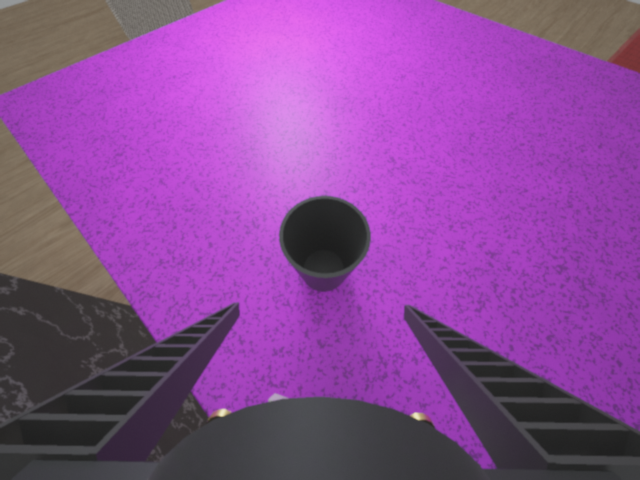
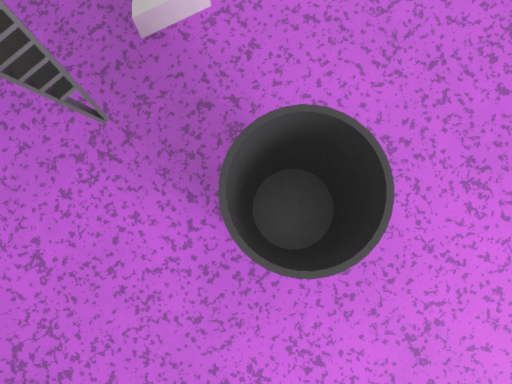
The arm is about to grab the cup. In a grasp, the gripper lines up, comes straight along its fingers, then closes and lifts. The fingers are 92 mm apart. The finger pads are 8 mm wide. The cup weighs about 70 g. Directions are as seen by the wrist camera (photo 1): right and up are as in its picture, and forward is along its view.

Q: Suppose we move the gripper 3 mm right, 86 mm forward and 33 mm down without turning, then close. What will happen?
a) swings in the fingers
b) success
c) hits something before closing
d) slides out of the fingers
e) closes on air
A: e
